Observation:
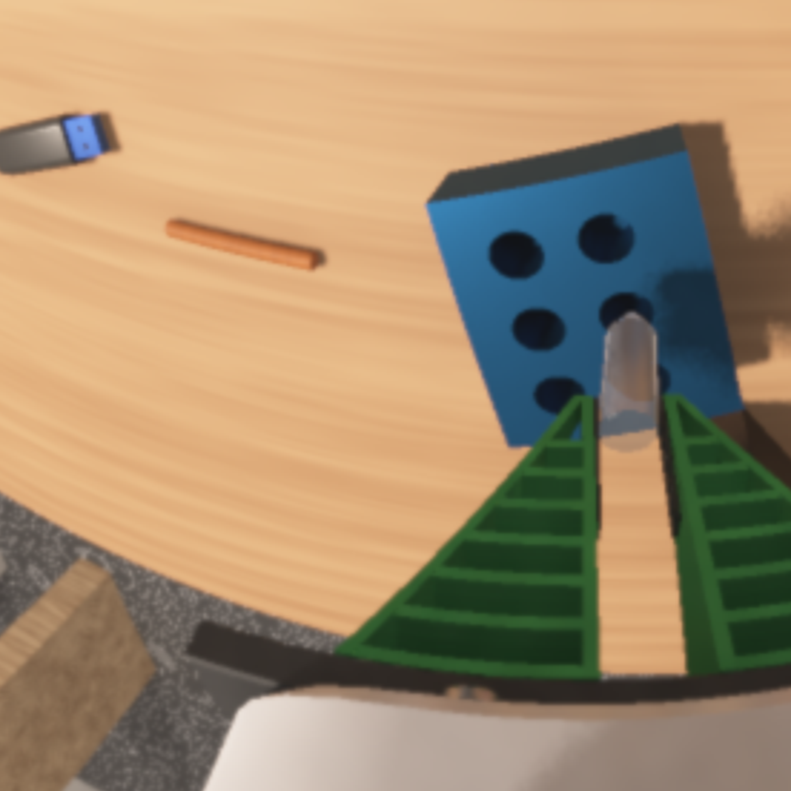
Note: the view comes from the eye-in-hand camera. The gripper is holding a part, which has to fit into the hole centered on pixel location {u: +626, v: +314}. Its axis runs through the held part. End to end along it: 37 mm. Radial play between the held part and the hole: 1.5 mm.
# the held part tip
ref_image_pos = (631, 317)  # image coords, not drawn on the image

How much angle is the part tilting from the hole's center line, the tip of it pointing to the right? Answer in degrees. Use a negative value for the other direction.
1
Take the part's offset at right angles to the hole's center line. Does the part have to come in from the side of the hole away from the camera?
No
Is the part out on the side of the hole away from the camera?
No
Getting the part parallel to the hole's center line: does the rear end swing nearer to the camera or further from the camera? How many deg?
0 degrees
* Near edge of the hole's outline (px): (626, 291)
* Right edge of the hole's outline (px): (654, 313)
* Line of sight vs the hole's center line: 30 degrees
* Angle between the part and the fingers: 7 degrees
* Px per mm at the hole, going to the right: 4.6
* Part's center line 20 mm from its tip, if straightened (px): (632, 371)
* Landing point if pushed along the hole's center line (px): (631, 285)
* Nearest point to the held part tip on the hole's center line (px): (626, 348)
